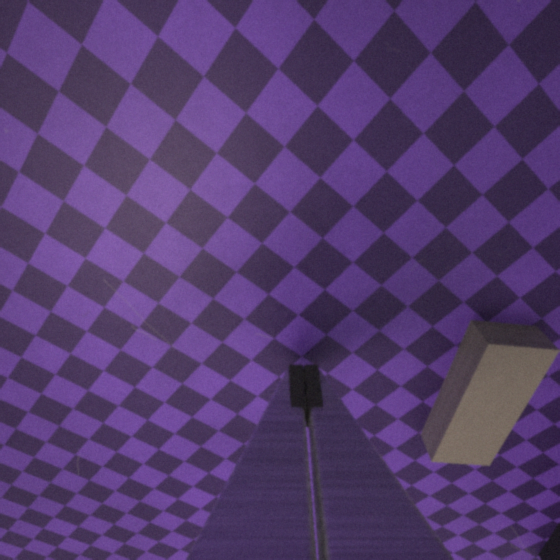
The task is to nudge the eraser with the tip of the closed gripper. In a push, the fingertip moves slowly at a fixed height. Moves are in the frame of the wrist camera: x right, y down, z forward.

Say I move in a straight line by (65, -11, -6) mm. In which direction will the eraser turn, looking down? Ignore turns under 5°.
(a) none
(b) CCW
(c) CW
c
